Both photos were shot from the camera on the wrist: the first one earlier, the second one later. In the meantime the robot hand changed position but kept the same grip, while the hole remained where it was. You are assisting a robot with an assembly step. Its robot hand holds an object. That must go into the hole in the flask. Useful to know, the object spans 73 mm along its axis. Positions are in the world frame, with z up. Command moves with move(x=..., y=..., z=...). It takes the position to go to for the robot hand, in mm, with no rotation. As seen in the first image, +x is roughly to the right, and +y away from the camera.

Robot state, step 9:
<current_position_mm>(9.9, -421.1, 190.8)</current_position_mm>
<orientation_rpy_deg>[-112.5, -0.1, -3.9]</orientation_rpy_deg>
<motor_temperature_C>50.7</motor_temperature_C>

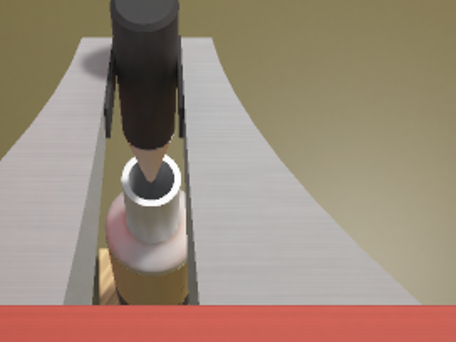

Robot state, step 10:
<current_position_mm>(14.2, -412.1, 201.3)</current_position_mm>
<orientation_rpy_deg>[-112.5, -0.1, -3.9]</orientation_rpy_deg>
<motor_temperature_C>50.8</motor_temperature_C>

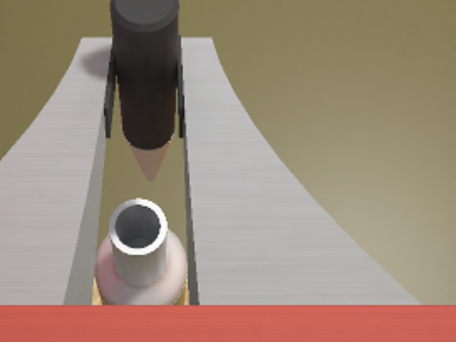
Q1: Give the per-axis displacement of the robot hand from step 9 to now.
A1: (4.3, 9.0, 10.5)

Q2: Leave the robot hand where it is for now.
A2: move(x=14.2, y=-412.1, z=201.3)
